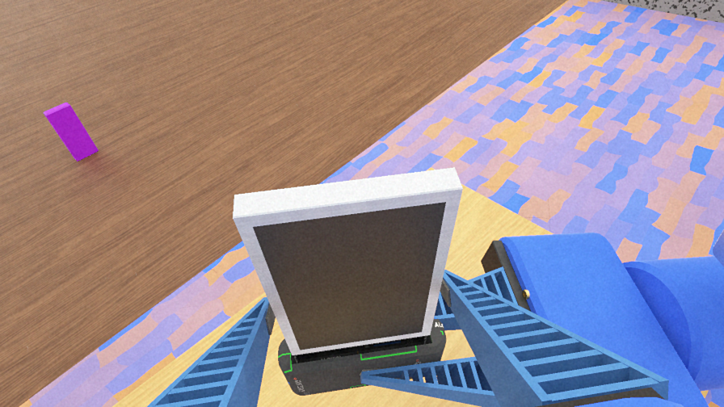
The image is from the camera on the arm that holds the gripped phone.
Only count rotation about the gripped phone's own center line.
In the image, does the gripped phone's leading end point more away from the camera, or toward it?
away
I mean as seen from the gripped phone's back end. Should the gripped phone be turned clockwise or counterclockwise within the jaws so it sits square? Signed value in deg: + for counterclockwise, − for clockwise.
0
